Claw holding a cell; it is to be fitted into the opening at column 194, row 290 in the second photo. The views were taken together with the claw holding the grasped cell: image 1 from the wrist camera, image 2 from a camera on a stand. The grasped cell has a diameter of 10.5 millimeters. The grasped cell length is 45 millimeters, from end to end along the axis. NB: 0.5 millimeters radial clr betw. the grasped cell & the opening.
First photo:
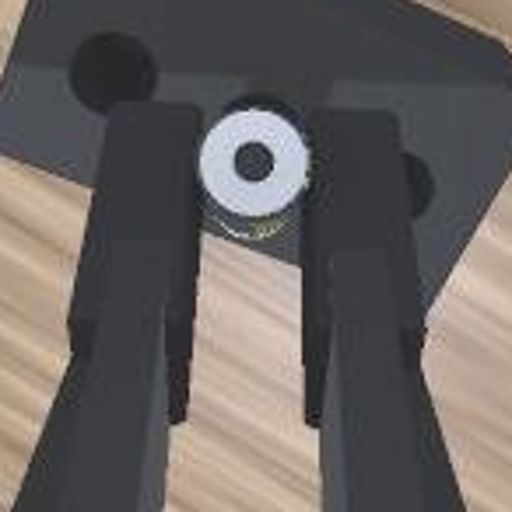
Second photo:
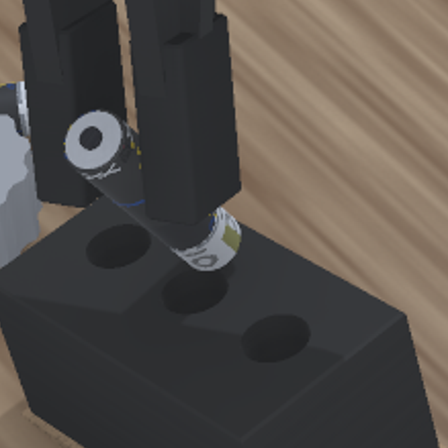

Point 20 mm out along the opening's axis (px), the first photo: (256,196)
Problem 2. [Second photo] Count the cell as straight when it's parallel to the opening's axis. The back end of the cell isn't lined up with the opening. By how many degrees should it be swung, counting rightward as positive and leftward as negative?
+17°
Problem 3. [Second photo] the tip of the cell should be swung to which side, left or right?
left
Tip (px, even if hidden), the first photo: (252,199)
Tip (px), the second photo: (212,241)
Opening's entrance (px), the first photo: (257,134)
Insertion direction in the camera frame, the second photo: [0.21, 0.79, 0.58]
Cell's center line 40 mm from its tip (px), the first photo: (253,167)
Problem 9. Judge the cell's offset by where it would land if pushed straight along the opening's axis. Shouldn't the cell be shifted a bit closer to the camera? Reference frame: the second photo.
Yes
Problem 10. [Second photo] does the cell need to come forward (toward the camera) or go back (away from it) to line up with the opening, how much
forward, 5.7 mm
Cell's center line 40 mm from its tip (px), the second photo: (104,149)
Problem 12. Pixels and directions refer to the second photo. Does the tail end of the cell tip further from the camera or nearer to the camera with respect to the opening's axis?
Nearer
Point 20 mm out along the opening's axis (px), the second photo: (166,197)
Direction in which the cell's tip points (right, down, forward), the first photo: [-0.05, 0.03, 1.00]
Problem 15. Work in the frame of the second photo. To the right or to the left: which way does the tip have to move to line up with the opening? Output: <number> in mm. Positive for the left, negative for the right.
5.1
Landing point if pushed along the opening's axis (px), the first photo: (252,186)
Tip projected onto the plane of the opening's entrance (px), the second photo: (218,261)
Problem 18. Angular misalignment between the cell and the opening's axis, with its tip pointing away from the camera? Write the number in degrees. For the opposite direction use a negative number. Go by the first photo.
29
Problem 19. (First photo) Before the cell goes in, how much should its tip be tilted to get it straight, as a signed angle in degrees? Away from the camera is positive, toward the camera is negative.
-29°
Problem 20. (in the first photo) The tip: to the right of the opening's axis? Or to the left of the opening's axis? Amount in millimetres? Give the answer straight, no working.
Left, 0.5 mm
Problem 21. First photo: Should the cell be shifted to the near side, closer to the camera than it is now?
Yes
